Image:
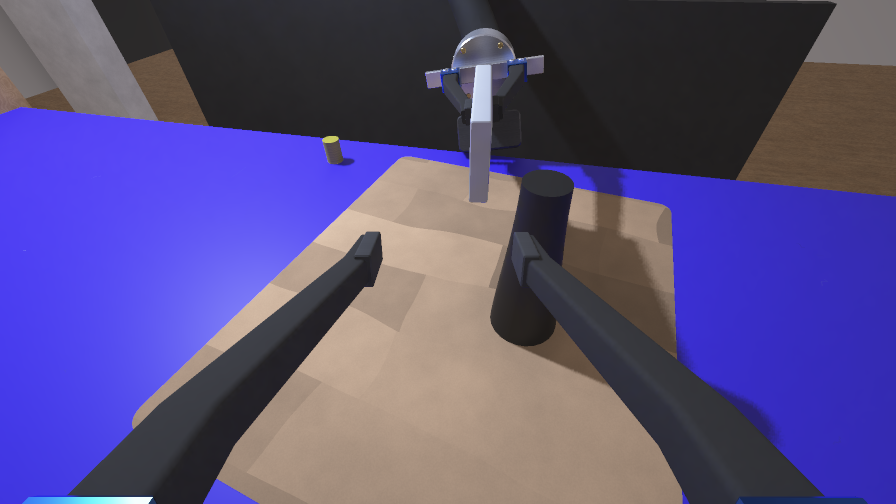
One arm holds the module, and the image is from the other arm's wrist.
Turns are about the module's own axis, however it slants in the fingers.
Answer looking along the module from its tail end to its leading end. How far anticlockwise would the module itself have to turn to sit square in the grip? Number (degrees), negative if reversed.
-8
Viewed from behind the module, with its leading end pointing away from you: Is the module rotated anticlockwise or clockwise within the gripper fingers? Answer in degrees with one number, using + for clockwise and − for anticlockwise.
-8
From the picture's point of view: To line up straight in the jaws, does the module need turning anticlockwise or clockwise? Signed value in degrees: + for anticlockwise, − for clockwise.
8
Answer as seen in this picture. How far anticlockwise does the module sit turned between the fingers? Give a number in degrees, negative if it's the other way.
-8
